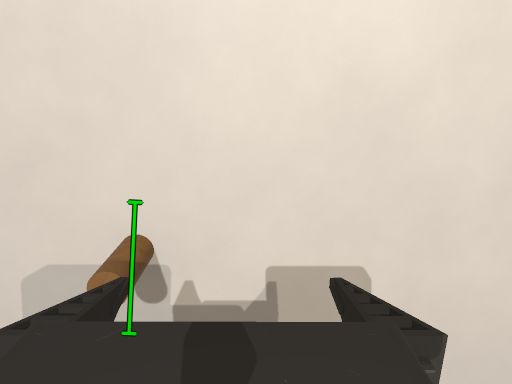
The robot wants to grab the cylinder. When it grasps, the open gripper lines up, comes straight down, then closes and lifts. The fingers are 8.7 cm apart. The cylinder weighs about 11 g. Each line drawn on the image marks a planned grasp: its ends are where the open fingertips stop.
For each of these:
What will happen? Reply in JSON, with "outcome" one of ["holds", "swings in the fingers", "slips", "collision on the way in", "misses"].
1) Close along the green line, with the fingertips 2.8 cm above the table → {"outcome": "holds"}
